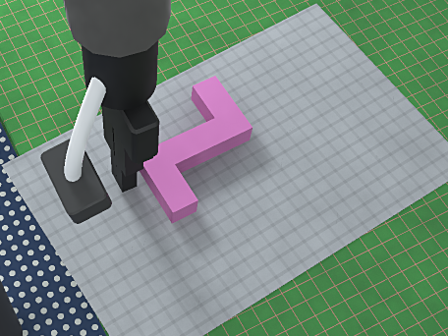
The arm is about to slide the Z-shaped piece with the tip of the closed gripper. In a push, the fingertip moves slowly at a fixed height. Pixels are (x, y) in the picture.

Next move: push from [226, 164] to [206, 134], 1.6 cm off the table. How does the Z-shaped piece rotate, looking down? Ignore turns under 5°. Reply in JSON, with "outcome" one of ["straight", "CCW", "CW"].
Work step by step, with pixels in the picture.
In the picture, it goes mostly up.
The center of mass is at [194, 147].
The push's line passes right of the center of mass.
Pushing up, right of the center of mass, turns it counterclockwise.
Answer: {"outcome": "CCW"}
